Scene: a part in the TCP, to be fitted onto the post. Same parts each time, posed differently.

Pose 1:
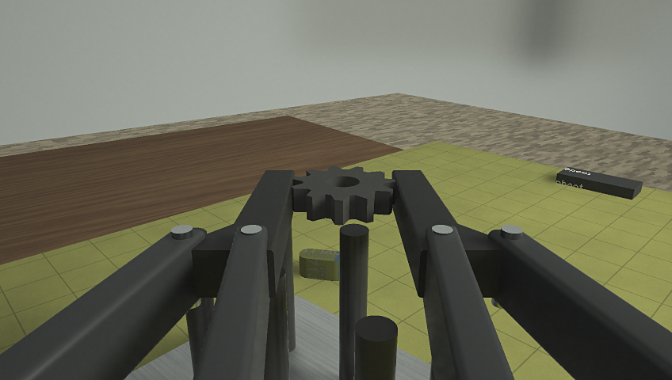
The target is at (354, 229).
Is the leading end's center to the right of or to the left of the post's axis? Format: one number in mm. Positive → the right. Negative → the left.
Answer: -3.6
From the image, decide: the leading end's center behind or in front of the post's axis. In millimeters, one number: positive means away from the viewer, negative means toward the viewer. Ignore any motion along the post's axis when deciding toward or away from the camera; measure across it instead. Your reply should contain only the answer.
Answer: -1.8
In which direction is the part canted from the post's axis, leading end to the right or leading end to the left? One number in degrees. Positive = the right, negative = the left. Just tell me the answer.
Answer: 0
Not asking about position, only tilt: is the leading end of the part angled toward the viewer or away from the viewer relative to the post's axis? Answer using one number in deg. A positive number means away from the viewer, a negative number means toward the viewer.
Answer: 0
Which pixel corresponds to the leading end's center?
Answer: (343, 203)
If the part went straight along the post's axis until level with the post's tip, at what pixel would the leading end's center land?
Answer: (342, 232)

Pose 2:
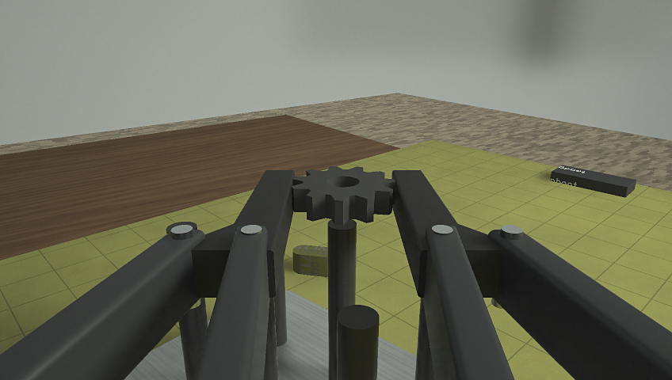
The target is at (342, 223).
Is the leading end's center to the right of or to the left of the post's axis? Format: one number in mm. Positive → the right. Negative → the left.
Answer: 0.3
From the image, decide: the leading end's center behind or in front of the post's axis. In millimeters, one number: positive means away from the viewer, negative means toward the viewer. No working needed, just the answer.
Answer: -4.8
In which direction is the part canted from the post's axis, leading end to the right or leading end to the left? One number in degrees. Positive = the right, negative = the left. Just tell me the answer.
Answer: 0
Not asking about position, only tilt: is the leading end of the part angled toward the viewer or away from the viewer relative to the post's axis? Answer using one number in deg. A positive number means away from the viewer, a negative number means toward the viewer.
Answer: 0
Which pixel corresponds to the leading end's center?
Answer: (343, 203)
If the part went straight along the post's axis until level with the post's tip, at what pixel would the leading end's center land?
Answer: (342, 229)

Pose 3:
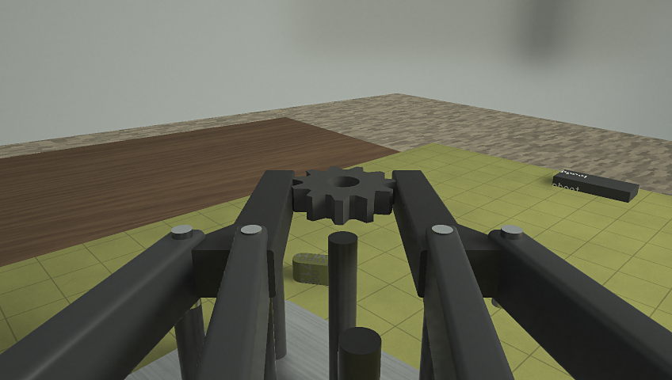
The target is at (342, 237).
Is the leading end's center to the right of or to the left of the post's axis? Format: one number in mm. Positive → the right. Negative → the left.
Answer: 0.0
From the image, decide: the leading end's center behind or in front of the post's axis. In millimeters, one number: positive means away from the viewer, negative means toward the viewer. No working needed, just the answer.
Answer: 0.0
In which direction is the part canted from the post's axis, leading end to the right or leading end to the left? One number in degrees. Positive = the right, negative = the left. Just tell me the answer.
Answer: 0
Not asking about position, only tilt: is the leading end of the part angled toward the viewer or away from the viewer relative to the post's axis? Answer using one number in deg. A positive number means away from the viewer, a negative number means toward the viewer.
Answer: 0
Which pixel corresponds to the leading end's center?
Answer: (343, 203)
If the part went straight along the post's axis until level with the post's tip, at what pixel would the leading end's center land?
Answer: (342, 237)

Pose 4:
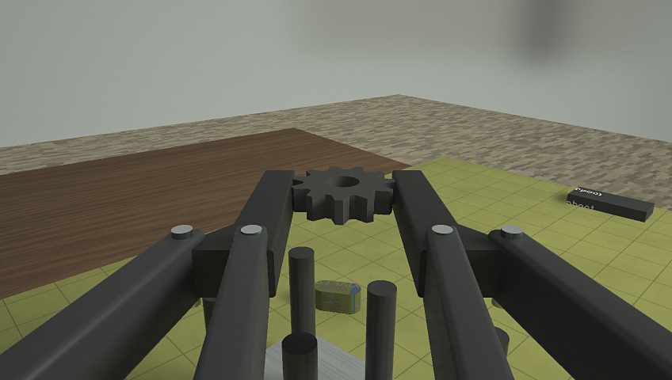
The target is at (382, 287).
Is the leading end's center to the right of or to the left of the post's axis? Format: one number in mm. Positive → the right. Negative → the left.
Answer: -12.7
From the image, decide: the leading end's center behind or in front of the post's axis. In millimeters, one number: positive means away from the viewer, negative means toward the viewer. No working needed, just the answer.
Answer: 5.7
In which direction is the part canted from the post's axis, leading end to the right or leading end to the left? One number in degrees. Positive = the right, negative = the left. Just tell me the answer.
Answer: 0
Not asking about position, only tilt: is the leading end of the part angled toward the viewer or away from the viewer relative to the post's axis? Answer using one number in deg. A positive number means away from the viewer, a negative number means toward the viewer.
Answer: 0
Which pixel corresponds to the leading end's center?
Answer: (343, 203)
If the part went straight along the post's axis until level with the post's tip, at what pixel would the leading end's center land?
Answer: (342, 277)

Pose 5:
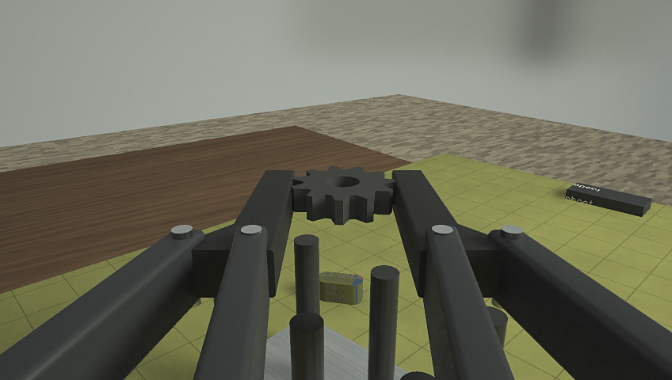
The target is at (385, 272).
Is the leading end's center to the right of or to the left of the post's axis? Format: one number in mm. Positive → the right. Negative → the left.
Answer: -13.8
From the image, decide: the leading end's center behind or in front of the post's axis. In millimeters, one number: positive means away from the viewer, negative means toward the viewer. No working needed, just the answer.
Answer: -1.0
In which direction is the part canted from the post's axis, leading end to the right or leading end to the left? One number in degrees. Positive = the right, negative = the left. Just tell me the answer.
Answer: 0
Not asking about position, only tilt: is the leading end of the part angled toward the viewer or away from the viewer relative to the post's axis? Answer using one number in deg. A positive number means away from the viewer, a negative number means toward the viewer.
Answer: 0
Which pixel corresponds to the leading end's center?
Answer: (343, 203)
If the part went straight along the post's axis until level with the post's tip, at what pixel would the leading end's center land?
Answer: (342, 272)

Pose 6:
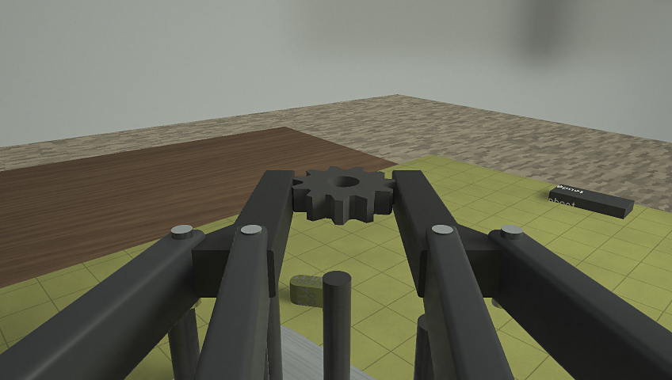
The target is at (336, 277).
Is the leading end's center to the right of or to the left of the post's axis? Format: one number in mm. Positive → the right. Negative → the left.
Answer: 1.9
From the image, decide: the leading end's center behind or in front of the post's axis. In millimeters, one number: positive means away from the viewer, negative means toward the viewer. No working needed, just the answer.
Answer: 1.5
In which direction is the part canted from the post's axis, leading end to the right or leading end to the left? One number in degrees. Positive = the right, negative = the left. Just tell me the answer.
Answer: 0
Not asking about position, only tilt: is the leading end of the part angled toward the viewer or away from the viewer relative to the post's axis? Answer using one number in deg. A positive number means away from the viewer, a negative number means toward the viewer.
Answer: 0
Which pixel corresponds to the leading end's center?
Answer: (343, 203)
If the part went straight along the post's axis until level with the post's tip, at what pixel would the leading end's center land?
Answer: (342, 275)

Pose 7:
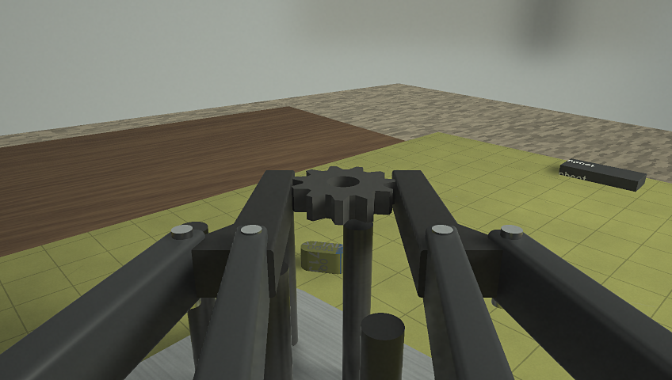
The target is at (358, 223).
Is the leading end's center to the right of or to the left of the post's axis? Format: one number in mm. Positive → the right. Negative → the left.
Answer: -4.8
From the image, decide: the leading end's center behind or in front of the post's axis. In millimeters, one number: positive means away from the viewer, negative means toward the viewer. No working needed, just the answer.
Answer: 0.3
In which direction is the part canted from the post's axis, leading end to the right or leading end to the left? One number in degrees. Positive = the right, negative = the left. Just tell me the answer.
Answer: 0
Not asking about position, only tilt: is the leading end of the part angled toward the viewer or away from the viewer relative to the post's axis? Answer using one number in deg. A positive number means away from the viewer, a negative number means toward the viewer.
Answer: -1
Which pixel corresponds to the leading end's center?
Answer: (343, 203)
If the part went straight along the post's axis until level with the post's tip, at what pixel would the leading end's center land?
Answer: (342, 223)

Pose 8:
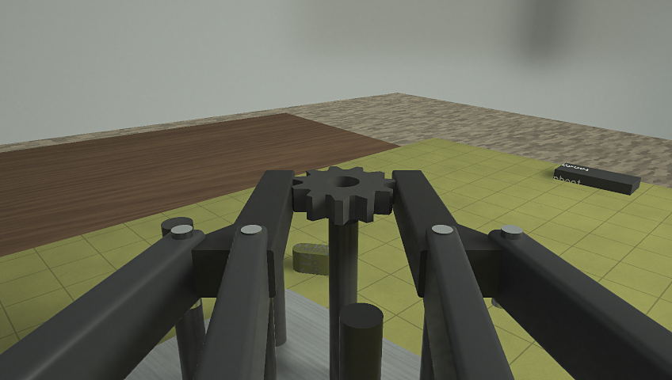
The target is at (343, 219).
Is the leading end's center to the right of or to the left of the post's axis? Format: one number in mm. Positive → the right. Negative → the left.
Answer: -0.2
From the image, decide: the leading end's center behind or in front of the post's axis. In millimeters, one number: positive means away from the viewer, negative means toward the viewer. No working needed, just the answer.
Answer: -0.2
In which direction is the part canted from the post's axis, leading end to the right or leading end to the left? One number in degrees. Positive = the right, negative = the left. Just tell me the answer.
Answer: 0
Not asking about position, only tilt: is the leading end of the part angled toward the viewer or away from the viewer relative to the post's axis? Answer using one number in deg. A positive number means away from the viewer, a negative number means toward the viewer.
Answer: 0
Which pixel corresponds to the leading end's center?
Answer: (343, 203)
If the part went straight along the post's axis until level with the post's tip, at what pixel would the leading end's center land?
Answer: (342, 219)
